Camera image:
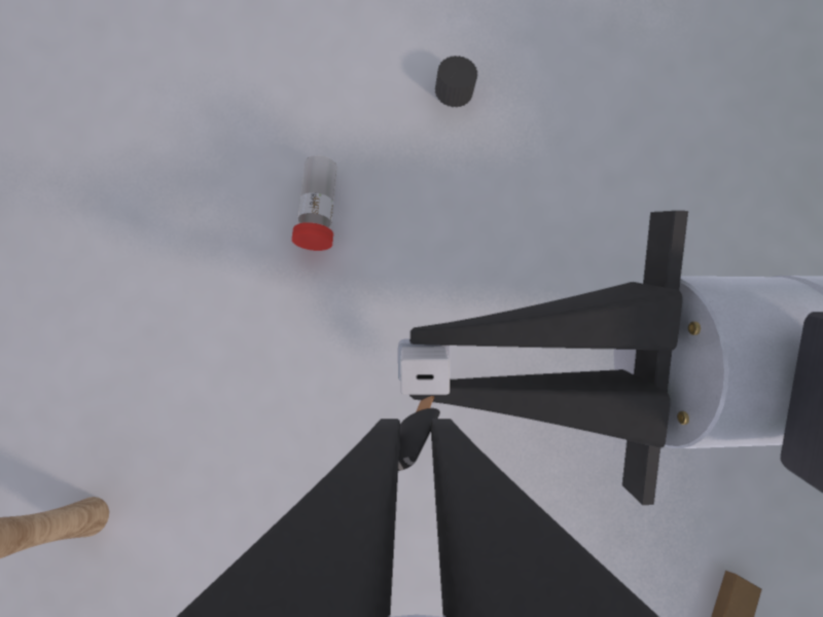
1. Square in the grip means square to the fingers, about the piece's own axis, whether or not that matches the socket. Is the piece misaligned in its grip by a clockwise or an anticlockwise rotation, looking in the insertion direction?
Anticlockwise

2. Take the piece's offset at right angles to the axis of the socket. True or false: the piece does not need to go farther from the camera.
True

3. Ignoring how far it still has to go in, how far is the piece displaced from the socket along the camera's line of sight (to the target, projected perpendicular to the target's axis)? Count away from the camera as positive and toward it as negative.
+3.8 mm

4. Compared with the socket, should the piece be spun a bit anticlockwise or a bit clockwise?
clockwise

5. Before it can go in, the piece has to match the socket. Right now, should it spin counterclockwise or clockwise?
clockwise

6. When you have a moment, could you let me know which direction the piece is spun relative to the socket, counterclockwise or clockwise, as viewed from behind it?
Counterclockwise

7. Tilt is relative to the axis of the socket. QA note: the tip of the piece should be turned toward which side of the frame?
Left

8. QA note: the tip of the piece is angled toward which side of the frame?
Right
